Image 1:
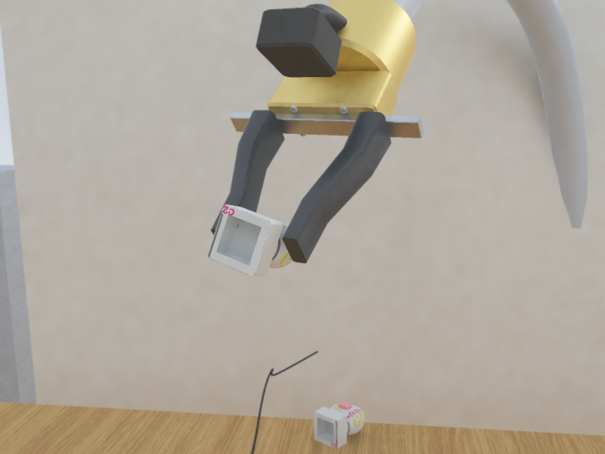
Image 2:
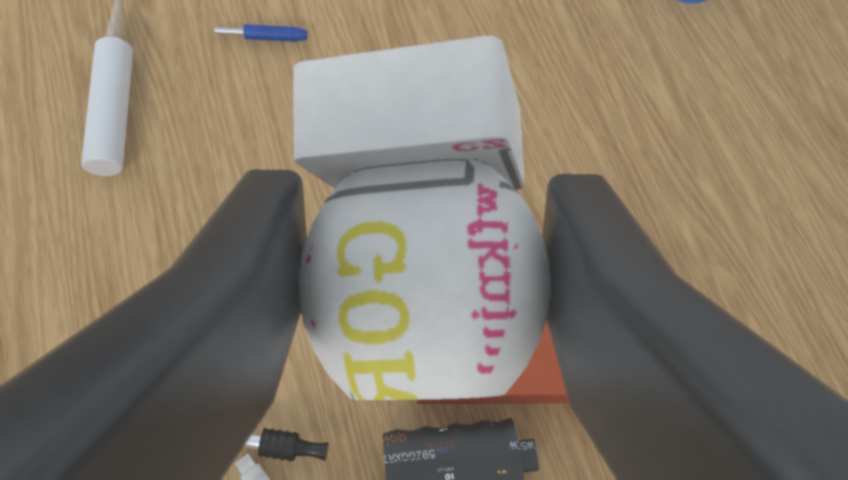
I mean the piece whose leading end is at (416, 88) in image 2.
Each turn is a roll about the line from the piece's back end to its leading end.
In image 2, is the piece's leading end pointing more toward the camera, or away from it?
away

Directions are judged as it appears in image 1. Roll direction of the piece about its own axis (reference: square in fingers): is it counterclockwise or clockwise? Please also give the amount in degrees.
clockwise, 13 degrees
